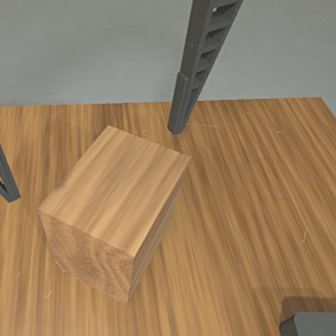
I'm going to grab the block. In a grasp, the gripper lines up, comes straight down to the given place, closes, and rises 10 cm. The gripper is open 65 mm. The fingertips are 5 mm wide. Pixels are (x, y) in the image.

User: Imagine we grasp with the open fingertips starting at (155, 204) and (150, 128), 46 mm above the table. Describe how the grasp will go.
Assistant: A finger hits the block on the way in.
